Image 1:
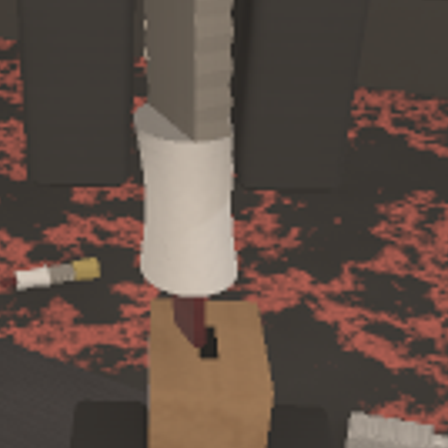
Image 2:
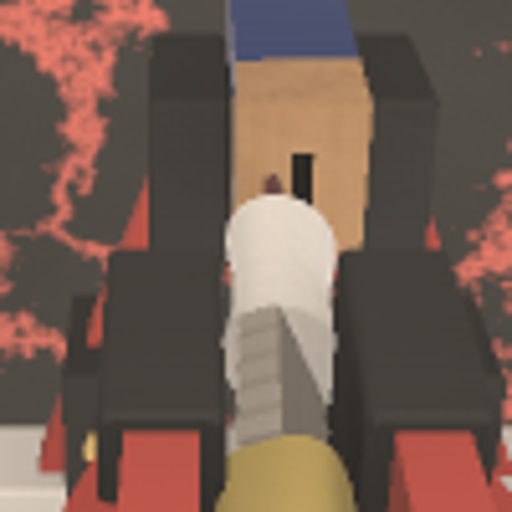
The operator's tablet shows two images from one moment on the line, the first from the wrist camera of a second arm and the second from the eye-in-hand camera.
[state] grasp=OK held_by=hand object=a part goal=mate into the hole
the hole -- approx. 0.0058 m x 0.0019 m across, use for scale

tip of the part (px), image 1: [188, 333]
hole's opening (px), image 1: [207, 342]
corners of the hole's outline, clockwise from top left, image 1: [197, 326], [215, 326], [218, 360], [199, 359]
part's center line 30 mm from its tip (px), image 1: [186, 30]
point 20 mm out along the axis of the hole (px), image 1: [222, 159]
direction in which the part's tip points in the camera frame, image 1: [0.05, 0.83, 0.56]
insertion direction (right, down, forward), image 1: [-0.01, 0.83, 0.56]
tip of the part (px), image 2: [280, 197]
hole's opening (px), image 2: [301, 182]
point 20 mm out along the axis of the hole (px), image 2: [323, 321]
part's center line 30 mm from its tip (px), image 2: [284, 432]
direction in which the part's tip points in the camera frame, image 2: [0.07, -0.48, 0.88]
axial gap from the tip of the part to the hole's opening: 1.5 mm
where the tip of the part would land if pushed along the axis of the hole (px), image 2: [279, 188]
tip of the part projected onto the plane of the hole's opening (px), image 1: [188, 345]
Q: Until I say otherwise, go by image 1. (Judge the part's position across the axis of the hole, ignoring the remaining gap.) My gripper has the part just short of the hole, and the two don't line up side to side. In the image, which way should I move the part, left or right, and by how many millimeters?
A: Right, 1.9 mm
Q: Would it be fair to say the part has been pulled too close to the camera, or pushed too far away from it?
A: pulled
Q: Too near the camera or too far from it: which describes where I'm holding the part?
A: Too near the camera.
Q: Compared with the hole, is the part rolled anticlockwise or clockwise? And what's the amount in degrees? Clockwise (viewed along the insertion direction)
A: anticlockwise, 23 degrees
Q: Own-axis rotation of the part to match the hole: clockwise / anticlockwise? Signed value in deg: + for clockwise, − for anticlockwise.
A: 23
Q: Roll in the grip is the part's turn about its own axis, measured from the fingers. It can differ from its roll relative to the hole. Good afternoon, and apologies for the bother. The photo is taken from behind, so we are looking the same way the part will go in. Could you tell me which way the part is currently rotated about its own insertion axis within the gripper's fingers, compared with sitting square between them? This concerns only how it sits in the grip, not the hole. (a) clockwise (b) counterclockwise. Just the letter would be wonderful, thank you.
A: b
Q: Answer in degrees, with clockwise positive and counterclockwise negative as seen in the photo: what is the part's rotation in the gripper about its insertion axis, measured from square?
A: -23°
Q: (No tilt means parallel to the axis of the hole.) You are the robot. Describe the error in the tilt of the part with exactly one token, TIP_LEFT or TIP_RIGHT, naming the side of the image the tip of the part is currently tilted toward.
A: TIP_RIGHT
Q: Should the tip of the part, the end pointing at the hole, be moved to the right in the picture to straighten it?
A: No
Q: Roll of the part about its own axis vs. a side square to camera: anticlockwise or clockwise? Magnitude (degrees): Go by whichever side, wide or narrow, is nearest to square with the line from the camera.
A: anticlockwise, 25 degrees
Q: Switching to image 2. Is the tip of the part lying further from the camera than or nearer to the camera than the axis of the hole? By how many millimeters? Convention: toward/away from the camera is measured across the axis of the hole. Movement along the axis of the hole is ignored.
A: further, 0.3 mm
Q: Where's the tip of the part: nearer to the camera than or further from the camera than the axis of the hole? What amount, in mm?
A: further, 0.3 mm
